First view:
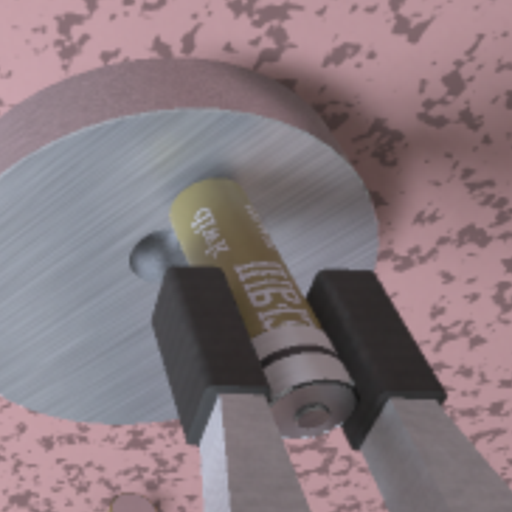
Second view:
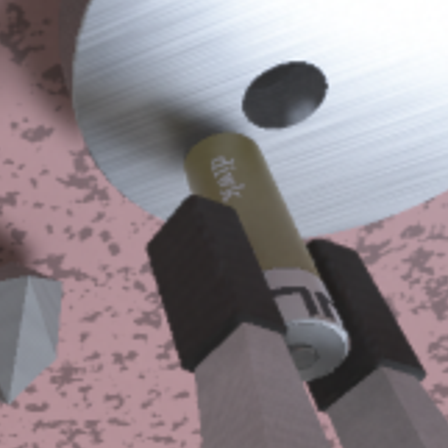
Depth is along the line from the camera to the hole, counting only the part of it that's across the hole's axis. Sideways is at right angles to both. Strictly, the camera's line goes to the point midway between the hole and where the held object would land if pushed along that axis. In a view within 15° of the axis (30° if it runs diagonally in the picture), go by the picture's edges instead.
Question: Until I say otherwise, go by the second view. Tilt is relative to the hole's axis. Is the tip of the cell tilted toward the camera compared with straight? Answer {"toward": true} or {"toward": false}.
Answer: {"toward": false}
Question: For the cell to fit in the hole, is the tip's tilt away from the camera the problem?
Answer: Yes
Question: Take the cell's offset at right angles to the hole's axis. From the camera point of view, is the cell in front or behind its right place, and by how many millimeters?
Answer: Behind, 5.4 mm
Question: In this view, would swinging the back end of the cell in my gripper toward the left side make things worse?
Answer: Yes
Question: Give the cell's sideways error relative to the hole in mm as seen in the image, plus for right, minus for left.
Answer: -14.9 mm
